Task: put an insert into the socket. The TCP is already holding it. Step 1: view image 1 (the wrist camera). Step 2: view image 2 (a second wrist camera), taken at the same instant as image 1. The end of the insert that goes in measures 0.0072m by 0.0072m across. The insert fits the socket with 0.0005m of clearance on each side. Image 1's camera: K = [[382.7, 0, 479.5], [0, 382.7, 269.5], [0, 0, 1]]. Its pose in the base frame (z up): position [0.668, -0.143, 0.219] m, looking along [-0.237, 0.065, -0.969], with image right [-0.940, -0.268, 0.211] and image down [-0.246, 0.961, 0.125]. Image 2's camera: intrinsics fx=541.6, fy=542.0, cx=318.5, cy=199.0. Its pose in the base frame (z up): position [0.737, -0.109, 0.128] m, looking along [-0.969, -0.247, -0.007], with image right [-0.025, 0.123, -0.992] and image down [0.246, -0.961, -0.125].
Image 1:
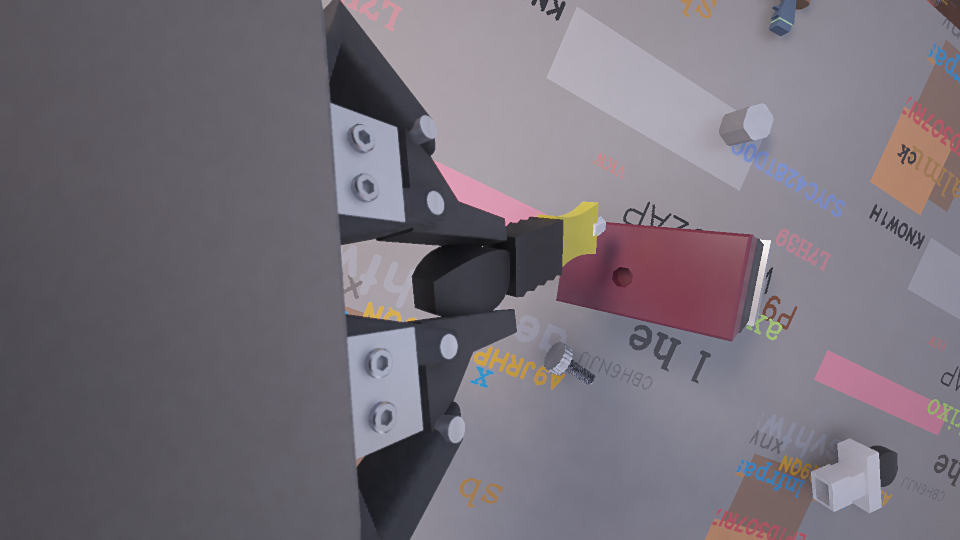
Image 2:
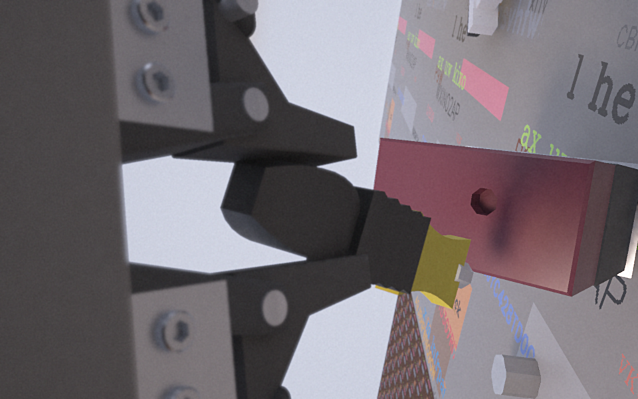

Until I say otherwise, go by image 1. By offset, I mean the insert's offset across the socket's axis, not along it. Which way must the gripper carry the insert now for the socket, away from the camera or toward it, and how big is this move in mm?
Toward the camera, 4.8 mm.
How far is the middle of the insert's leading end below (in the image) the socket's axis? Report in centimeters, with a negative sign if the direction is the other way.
-1.98
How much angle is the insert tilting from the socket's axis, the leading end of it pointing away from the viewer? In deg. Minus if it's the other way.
-1
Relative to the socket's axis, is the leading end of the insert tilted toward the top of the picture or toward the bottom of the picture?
Up
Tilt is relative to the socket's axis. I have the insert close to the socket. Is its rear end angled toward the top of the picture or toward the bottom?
Bottom
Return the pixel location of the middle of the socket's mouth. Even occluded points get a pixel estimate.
x=622, y=277
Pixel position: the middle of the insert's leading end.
x=596, y=225
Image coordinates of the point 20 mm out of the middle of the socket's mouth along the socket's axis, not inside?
x=604, y=278
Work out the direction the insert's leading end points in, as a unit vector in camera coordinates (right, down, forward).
[0.64, -0.25, 0.73]
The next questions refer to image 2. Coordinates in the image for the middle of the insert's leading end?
x=460, y=275
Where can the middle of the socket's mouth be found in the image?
x=483, y=201
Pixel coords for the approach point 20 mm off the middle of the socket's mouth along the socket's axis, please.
x=456, y=201
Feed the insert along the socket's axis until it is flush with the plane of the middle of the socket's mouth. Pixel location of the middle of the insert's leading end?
x=490, y=267
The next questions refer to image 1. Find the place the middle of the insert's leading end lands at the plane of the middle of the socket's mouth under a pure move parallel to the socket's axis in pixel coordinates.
x=616, y=229
